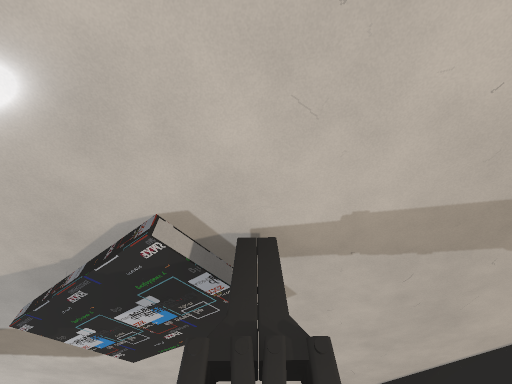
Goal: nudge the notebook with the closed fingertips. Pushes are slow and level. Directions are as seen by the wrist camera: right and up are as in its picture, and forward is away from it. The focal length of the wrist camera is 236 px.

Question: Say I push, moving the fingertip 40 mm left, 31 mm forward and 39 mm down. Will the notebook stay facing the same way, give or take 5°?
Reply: No

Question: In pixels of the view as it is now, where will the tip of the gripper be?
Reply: (194, 300)

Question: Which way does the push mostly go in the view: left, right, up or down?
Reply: left

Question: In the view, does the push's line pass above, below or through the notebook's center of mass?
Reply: Below it
